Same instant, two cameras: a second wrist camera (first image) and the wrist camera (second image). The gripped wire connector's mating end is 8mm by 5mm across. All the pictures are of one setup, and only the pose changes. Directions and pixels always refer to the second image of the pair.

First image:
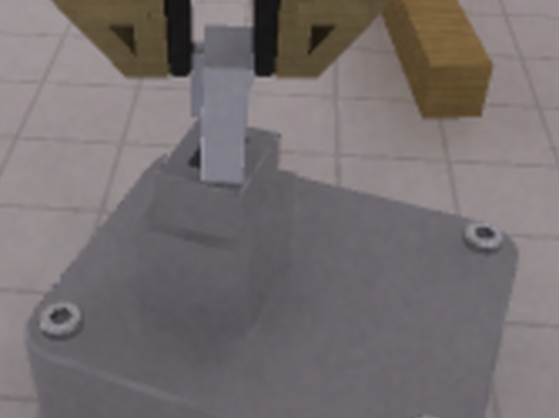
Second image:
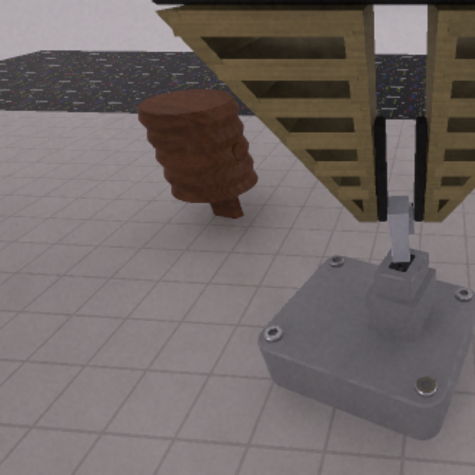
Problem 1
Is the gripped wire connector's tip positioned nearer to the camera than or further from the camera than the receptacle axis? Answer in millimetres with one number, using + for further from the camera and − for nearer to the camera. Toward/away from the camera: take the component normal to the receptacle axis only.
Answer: 3.0
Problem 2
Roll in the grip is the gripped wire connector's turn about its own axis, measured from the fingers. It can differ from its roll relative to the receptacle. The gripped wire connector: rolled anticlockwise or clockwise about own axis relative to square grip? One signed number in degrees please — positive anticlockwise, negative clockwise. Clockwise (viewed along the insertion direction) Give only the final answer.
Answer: 0.0
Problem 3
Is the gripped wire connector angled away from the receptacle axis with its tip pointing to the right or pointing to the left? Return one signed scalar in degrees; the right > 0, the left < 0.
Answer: 2.7
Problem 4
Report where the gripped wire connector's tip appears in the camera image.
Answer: (401, 254)

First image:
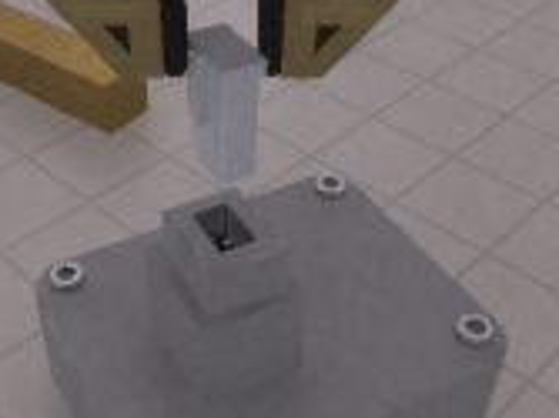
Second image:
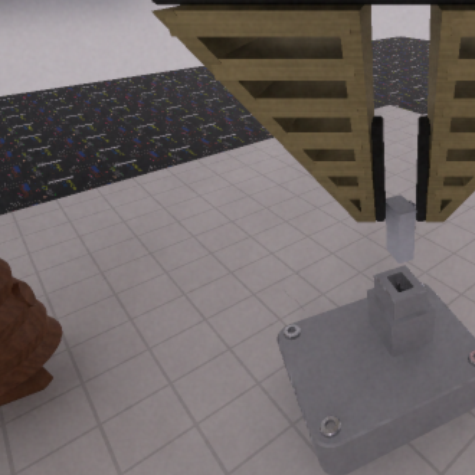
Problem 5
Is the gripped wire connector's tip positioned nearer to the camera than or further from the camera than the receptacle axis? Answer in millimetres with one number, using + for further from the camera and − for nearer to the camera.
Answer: 0.0
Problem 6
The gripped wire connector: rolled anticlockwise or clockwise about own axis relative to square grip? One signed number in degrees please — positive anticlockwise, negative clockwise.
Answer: 27.7
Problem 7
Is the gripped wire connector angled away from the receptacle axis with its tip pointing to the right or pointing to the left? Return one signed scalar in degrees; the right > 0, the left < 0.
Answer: 0.0
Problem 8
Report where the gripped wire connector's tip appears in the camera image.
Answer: (400, 254)

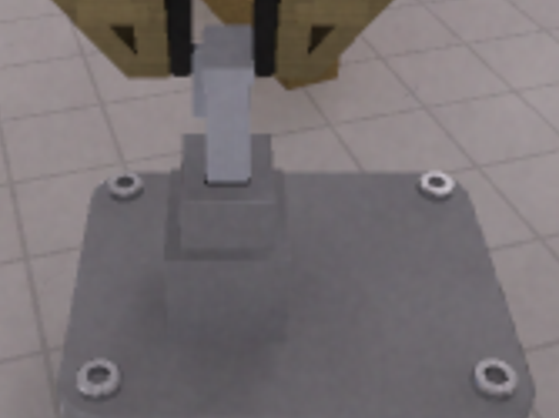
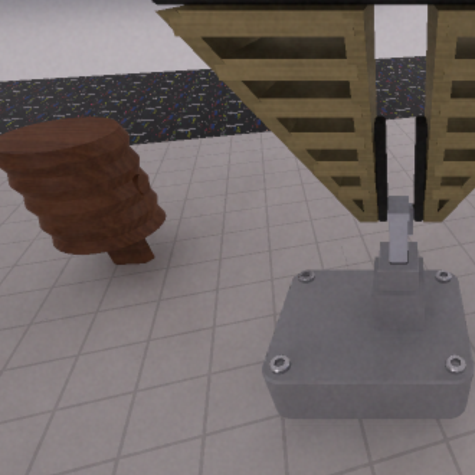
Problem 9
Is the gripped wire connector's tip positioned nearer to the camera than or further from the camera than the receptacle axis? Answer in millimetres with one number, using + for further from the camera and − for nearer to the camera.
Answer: 0.0
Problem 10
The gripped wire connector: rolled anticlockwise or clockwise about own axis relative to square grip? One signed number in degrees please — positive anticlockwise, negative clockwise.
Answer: 0.0
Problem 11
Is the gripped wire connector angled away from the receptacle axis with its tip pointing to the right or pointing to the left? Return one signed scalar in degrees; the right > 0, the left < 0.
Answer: 0.0
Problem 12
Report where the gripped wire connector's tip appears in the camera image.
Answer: (398, 254)

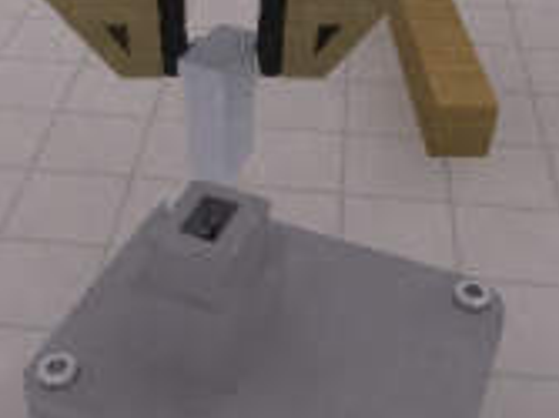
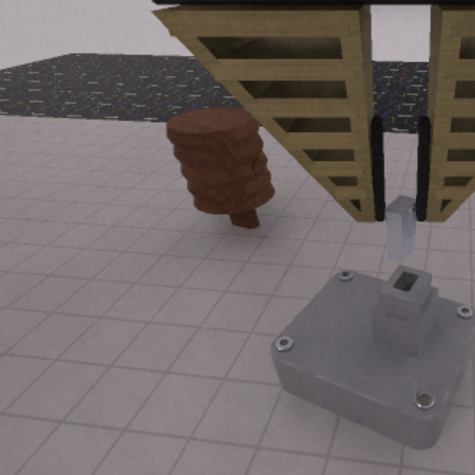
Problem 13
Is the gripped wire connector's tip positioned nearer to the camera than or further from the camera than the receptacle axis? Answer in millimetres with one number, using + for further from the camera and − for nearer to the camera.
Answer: 0.8
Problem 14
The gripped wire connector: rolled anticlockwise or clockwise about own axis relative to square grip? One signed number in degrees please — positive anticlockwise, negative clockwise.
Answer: -29.0
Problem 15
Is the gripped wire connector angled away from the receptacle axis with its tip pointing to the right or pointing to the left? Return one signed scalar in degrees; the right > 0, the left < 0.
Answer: 0.0
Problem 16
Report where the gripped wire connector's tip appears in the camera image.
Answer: (401, 254)

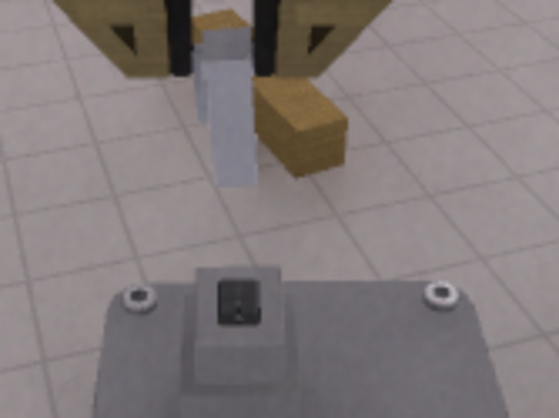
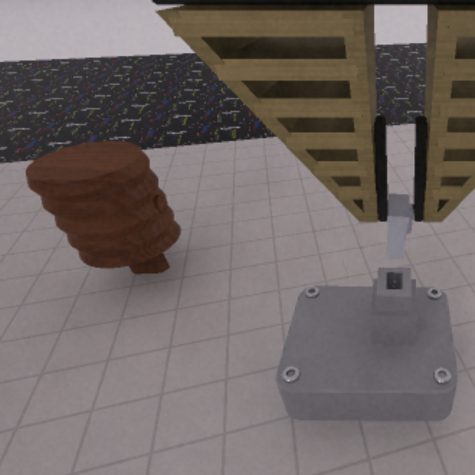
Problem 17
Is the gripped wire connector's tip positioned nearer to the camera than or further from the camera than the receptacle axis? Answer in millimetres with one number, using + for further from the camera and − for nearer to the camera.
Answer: -5.3
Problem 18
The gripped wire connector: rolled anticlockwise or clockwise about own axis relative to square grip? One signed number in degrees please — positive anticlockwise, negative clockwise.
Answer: -0.3
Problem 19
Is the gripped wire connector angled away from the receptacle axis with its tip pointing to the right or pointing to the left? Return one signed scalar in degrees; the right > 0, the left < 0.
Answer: -3.3
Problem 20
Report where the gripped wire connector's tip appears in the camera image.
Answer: (394, 250)
